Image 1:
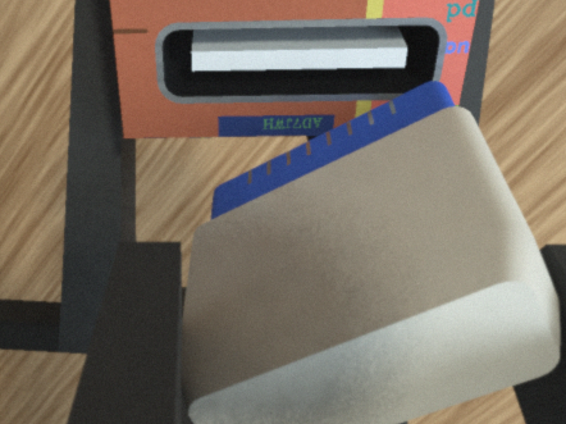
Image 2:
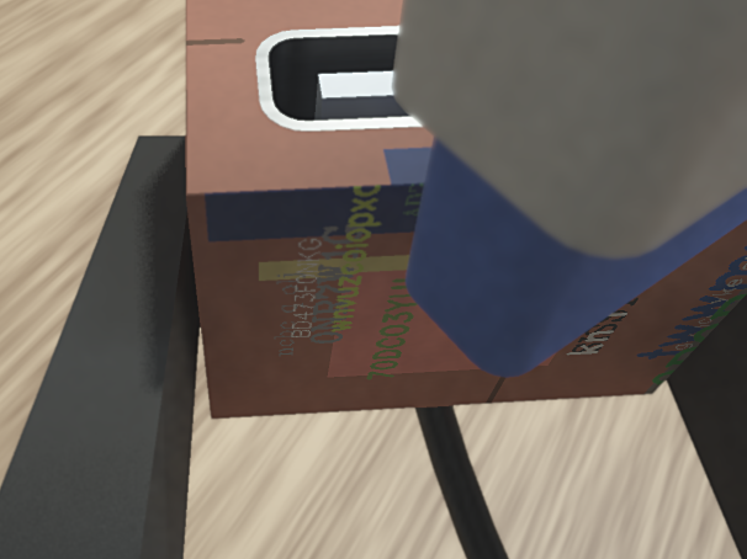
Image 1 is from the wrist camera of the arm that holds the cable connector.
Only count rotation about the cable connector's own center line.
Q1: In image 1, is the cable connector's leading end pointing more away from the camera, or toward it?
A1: away
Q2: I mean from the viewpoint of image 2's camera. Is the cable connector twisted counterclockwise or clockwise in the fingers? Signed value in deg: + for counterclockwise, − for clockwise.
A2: +31.3
